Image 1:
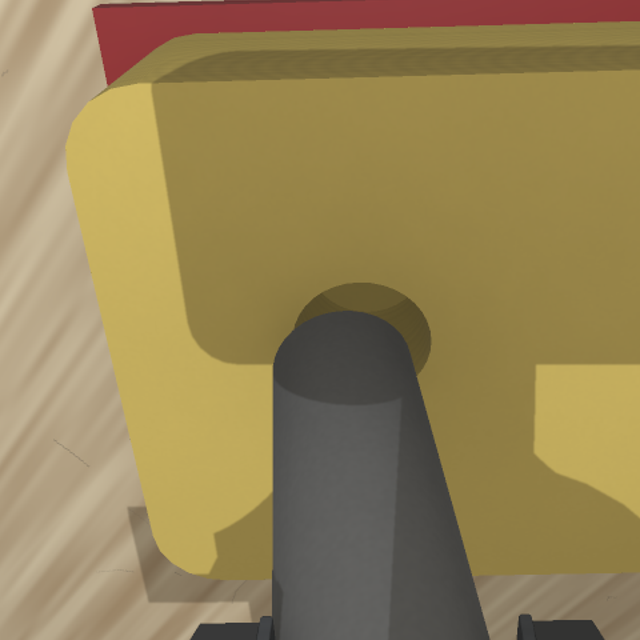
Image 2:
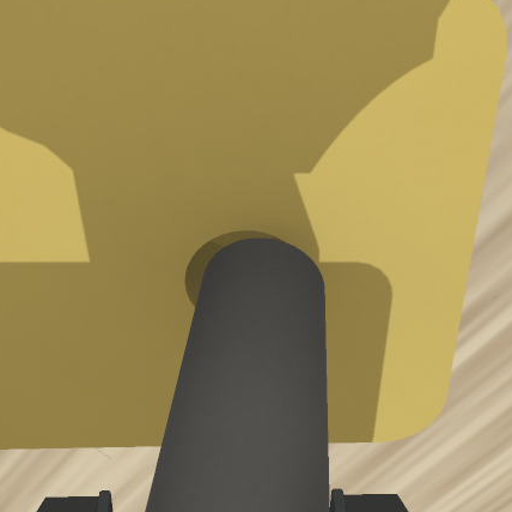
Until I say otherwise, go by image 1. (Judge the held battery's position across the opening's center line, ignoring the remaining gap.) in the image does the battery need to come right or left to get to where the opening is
right

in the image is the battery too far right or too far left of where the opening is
too far left

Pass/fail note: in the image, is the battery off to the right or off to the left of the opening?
Off to the left

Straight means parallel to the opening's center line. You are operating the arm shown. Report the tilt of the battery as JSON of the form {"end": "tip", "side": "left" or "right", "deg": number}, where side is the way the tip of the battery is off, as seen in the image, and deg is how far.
{"end": "tip", "side": "left", "deg": 8}

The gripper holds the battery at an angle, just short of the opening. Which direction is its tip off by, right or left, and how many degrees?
Left, 8 degrees

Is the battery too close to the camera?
No.
